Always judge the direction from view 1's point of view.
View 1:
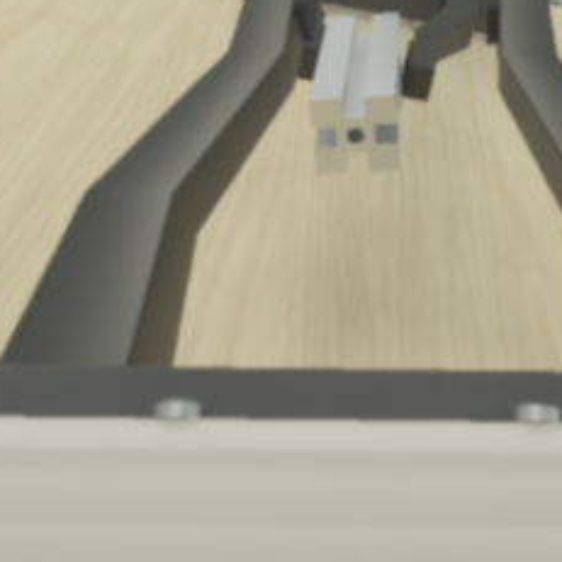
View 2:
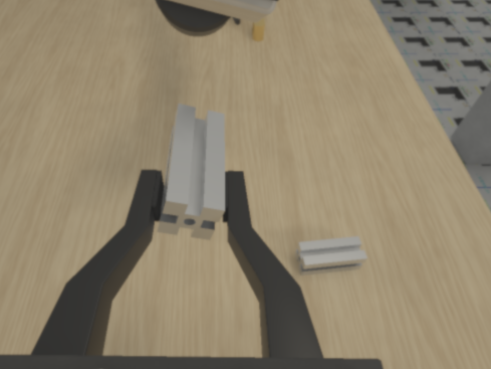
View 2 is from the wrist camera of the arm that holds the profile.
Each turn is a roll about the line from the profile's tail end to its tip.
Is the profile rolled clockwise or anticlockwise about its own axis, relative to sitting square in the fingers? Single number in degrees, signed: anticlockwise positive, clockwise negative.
15

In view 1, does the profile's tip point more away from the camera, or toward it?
toward
